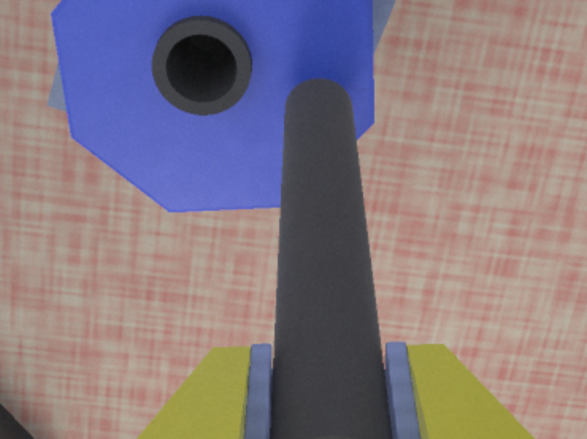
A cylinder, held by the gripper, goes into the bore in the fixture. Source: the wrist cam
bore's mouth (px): (201, 68)
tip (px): (318, 110)
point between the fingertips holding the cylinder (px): (328, 377)
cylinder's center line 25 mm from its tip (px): (321, 193)
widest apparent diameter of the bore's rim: 72 px
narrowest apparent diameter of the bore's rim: 67 px
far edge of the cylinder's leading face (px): (314, 140)
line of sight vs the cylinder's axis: 23 degrees
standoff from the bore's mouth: 1.8 mm
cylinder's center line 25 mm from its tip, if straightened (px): (323, 185)
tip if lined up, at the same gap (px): (200, 72)
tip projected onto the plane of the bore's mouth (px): (318, 105)
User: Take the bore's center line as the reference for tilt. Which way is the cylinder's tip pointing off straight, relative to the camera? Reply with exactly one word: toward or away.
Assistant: toward
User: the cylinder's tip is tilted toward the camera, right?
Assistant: yes
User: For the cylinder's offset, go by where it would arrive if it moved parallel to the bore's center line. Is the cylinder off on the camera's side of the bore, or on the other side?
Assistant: the other side
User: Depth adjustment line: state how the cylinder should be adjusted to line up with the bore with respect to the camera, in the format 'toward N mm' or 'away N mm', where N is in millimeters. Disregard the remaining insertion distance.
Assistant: toward 3.6 mm
